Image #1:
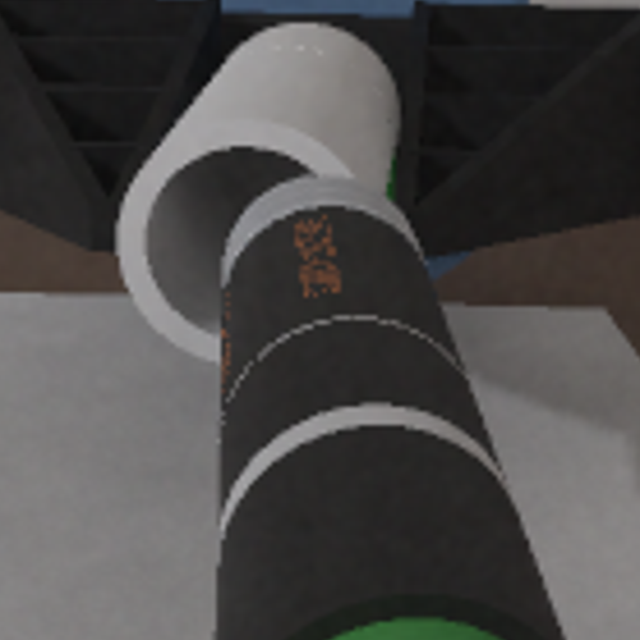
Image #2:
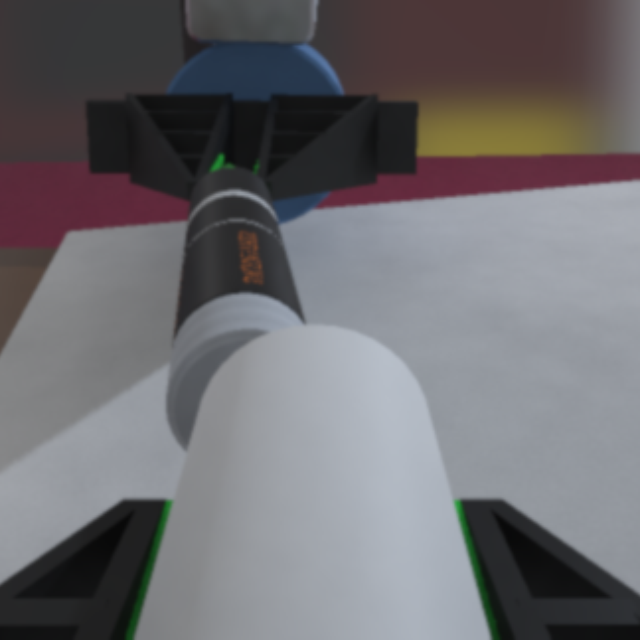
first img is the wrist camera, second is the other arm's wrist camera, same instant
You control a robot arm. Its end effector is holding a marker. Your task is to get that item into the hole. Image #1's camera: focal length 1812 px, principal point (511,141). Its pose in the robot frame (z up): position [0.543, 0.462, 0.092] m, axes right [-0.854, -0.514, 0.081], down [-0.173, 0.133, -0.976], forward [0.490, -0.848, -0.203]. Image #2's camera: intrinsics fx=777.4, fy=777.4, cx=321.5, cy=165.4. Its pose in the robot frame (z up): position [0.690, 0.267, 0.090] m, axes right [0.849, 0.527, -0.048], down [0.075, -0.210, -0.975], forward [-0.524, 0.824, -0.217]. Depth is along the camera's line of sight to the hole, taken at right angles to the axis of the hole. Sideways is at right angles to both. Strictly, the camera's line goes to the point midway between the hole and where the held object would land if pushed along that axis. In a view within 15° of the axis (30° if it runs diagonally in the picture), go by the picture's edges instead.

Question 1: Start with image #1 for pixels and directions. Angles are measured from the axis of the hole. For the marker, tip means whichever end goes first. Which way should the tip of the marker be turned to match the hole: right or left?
Right
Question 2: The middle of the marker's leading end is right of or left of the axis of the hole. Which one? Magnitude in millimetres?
Right, 7.3 mm
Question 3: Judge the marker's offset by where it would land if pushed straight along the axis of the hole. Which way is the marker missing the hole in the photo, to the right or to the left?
It's missing it to the right.
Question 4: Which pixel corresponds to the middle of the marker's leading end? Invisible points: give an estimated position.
(321,266)
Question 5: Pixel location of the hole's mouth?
(246,244)
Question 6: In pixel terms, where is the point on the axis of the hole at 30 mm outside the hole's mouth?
(201,344)
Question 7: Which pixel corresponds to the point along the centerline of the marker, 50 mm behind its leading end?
(357,474)
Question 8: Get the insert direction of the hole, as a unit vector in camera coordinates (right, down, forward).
[-0.02, -0.21, 0.98]
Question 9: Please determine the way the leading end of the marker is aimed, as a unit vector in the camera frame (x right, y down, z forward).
[-0.15, -0.21, 0.97]
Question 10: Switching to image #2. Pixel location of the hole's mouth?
(313,433)
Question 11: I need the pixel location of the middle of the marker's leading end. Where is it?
(246,406)
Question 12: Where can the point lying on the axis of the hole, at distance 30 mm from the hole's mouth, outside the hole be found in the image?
(314,318)
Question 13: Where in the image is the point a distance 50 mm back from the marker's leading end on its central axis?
(235,260)
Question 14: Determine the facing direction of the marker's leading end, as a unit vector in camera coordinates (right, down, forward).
[0.13, 0.21, -0.97]
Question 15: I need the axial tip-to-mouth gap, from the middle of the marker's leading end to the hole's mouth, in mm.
6.0 mm
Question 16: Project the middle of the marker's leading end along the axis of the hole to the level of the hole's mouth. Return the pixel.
(241,436)
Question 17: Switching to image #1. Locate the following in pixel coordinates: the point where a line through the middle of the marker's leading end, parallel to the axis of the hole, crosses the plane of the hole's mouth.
(326,249)
